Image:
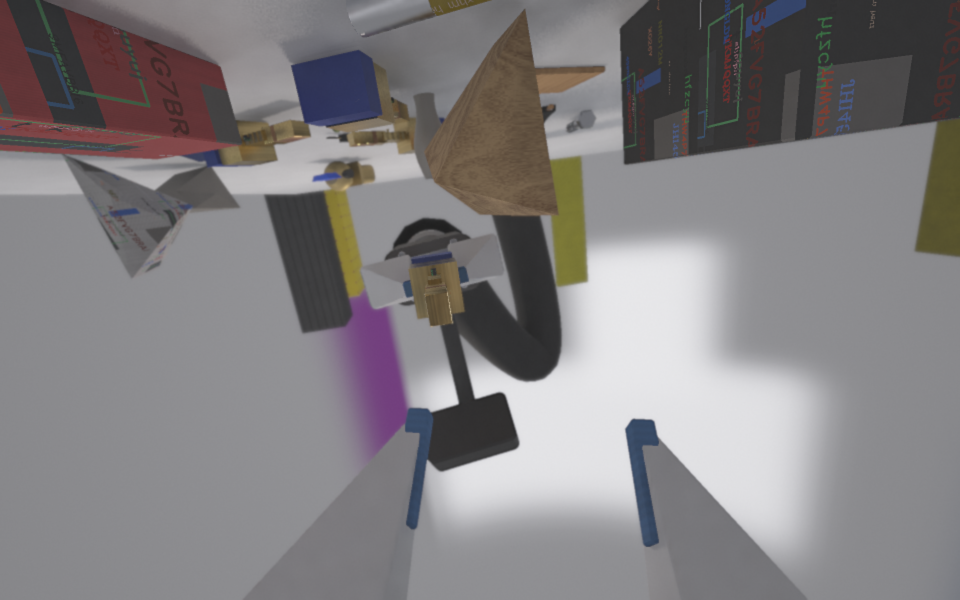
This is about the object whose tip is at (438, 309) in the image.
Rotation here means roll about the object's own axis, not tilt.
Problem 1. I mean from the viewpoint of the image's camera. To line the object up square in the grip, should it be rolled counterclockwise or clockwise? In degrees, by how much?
6° counterclockwise

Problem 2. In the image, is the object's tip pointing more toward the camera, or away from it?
toward

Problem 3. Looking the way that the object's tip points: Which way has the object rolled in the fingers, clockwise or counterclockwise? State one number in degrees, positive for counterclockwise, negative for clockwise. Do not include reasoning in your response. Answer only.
6

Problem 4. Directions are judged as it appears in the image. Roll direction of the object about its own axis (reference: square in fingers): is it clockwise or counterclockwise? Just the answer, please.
clockwise

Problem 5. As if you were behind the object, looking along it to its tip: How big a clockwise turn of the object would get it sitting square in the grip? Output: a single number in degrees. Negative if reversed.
6
